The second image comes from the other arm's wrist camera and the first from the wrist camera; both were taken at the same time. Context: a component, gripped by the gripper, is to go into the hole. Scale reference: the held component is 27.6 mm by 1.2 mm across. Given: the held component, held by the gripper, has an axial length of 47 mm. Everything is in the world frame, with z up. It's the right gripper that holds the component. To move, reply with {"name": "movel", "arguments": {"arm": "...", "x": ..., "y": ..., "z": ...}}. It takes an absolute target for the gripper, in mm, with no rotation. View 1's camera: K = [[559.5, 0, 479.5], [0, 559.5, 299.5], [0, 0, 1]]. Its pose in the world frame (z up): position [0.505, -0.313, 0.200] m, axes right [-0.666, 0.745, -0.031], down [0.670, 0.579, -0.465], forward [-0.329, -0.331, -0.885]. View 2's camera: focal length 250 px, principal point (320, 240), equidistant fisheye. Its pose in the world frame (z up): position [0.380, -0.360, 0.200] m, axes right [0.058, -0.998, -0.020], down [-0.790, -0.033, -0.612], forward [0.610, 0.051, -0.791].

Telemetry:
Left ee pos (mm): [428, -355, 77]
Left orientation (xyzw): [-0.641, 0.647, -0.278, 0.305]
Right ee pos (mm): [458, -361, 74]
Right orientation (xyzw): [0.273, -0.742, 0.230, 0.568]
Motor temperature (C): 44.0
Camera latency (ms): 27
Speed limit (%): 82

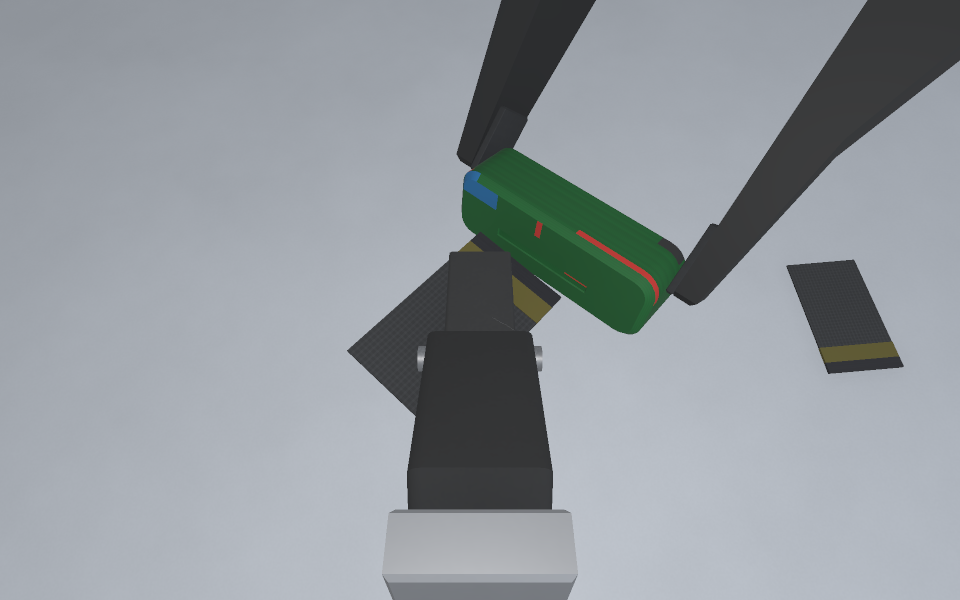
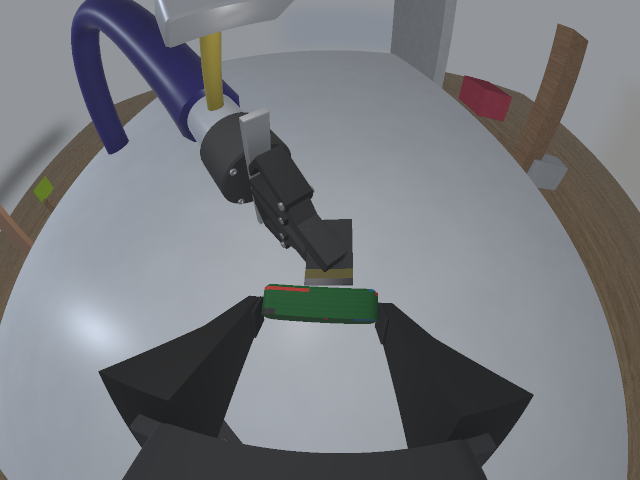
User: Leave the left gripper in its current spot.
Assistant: {"name": "movel", "arguments": {"arm": "left", "x": 428, "y": -355, "z": 77}}
